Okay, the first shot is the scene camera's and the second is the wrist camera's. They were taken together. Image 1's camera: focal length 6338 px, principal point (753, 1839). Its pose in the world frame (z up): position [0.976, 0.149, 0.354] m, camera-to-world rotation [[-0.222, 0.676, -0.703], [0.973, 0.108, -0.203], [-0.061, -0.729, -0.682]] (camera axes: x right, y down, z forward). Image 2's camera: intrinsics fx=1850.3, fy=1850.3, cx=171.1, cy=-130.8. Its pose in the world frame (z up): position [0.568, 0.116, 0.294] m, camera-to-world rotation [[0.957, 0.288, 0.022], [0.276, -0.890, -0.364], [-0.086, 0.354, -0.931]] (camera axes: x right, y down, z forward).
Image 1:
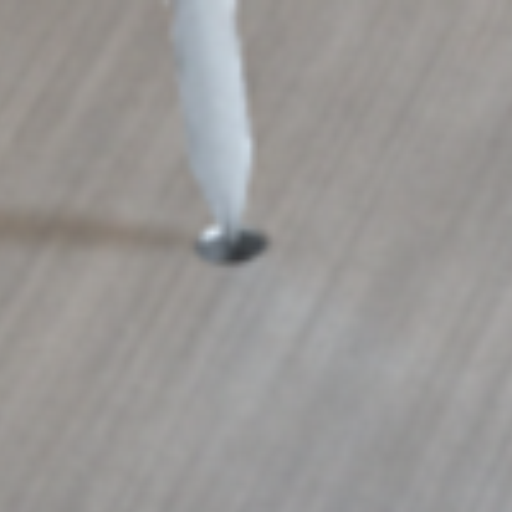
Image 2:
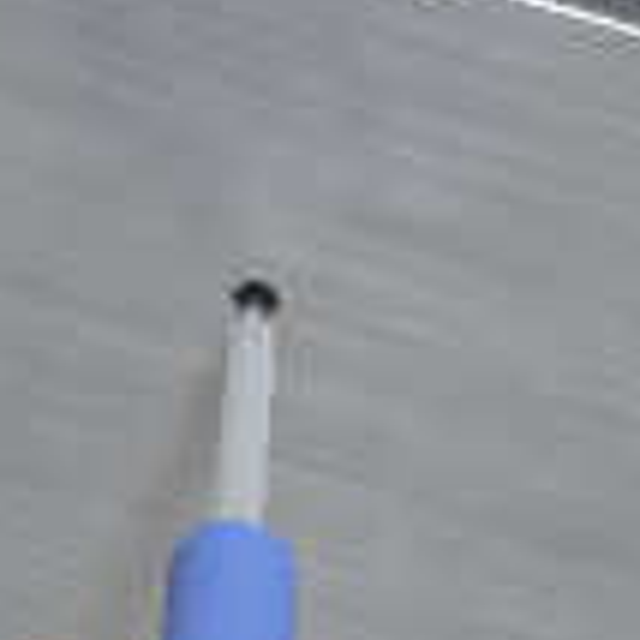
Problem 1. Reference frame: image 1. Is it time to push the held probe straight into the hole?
Yes. It's lined up and straight, so push it straight in.
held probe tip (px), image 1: (231, 242)
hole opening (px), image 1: (232, 244)
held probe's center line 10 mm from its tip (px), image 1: (214, 113)
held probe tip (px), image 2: (254, 304)
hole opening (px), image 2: (254, 303)
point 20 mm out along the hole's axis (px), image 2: (244, 428)
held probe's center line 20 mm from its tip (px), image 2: (244, 429)
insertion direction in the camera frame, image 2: [0.09, -0.35, 0.93]
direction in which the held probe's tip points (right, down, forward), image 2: [0.09, -0.36, 0.93]
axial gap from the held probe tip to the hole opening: 0.2 mm
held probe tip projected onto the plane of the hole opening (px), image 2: (254, 303)
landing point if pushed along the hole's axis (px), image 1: (231, 244)
